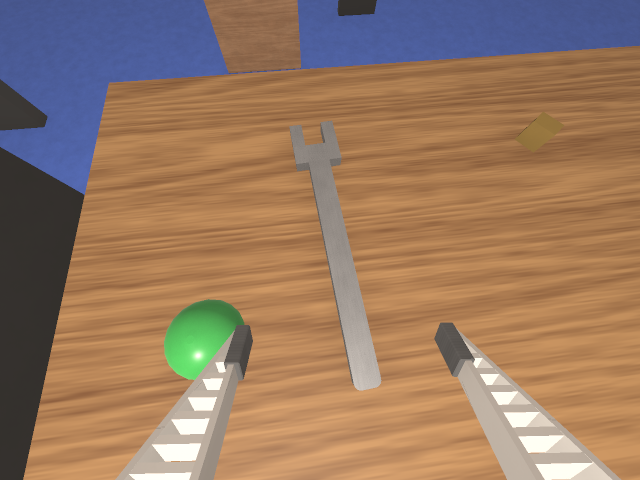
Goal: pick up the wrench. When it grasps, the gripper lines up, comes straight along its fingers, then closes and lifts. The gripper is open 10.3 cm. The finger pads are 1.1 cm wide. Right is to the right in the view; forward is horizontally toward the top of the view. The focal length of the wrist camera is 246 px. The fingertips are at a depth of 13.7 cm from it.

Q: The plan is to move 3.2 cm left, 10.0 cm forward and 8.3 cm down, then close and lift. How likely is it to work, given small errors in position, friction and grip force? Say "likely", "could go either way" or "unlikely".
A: likely

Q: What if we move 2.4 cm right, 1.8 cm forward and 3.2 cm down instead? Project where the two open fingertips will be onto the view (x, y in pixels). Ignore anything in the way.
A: (299, 305) and (445, 303)

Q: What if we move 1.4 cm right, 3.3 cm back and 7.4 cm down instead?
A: (288, 374) and (417, 372)

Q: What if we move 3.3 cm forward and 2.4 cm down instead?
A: (264, 281) and (413, 280)

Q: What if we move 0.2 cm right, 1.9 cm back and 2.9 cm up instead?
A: (235, 383) and (480, 379)
